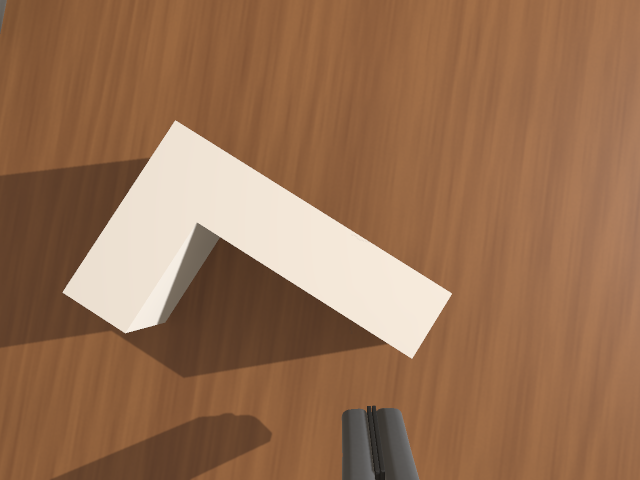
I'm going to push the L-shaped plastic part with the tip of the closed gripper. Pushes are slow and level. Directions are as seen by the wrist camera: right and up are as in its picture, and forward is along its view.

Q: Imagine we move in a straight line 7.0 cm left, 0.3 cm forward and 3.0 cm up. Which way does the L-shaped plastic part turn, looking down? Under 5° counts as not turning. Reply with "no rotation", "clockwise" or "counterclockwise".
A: clockwise

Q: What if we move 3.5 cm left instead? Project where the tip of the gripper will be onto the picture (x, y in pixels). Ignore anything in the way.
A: (222, 420)

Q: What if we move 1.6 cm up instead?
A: (371, 351)
